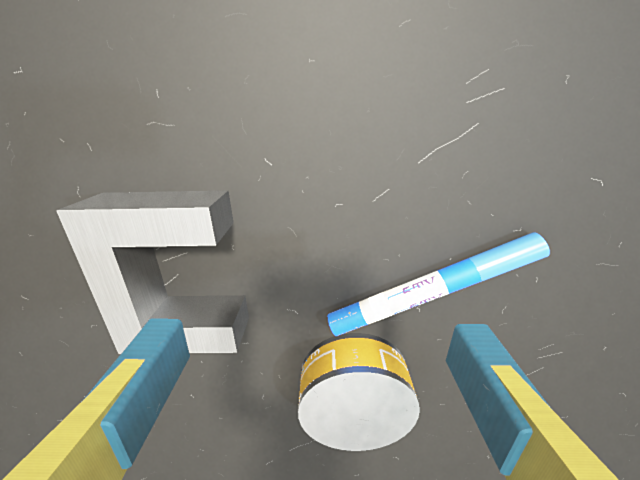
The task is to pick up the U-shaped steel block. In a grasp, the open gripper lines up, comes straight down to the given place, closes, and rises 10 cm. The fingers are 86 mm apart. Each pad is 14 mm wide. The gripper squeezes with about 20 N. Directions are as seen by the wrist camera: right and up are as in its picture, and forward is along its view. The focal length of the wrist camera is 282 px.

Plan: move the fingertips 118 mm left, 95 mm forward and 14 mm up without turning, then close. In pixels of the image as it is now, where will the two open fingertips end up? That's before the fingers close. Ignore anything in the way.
(78, 267) and (207, 269)

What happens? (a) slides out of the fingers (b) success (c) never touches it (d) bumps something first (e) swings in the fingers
b
